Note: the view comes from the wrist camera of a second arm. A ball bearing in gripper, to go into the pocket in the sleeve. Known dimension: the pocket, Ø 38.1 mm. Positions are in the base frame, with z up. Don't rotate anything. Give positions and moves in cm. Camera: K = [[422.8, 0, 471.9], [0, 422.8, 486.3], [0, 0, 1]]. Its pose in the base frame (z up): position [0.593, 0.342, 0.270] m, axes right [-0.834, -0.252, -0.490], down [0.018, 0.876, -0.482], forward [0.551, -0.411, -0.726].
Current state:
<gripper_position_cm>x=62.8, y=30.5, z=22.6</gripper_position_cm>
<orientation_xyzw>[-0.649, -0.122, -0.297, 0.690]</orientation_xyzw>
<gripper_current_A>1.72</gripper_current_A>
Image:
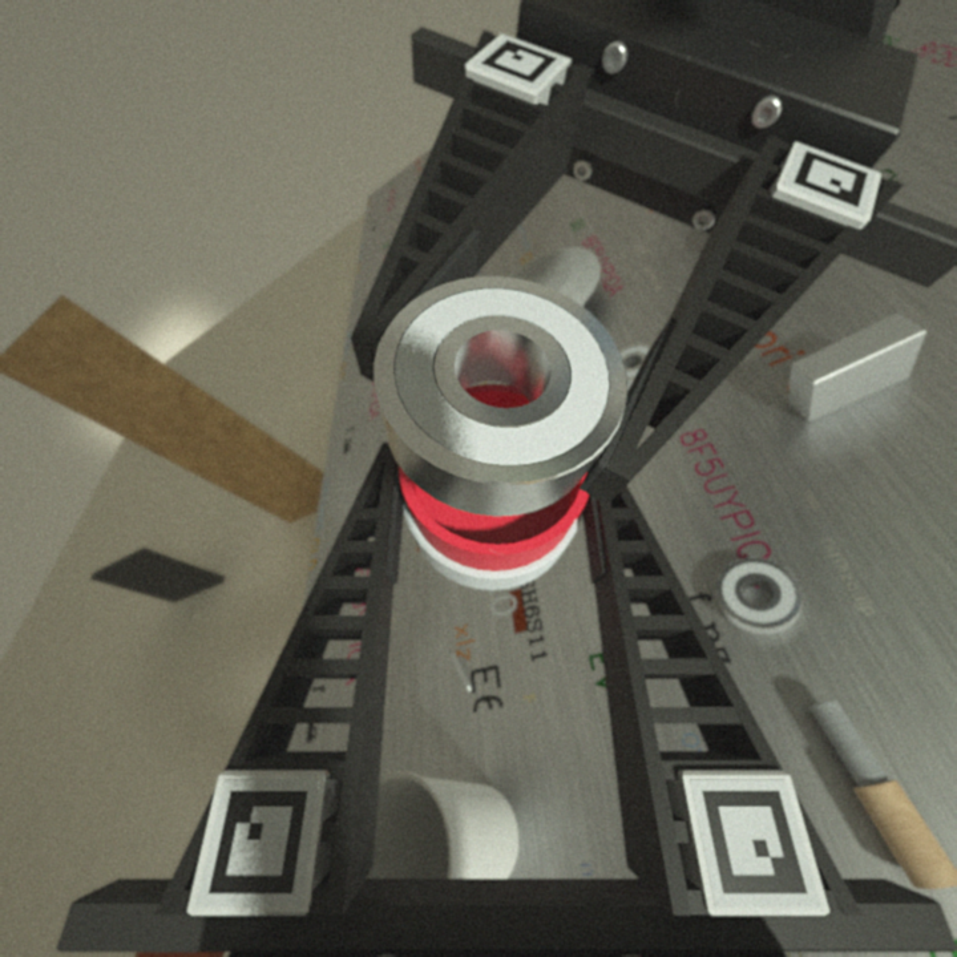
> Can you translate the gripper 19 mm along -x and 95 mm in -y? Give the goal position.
x=60.9, y=21.0, z=22.6
